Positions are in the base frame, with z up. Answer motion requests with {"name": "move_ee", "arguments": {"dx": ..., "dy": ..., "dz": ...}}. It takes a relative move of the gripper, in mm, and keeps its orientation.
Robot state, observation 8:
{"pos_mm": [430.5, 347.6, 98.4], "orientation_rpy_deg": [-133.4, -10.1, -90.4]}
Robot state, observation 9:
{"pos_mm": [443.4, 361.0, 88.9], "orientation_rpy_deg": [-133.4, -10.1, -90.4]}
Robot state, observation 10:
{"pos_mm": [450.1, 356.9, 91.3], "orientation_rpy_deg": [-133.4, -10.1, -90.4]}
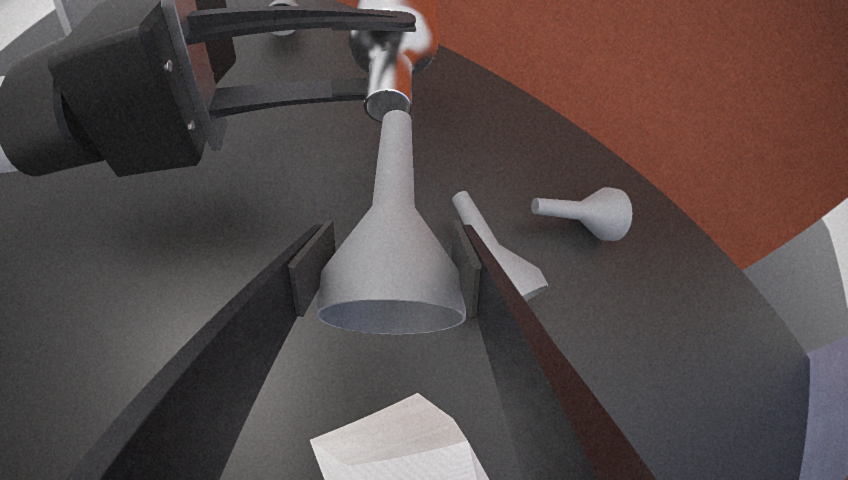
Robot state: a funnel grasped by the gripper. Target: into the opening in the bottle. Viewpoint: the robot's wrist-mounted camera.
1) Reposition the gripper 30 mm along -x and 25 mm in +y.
{"name": "move_ee", "arguments": {"dx": -30.0, "dy": 25.0, "dz": 0.0}}

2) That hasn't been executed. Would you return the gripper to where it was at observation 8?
{"name": "move_ee", "arguments": {"dx": -19.6, "dy": -9.3, "dz": 7.1}}
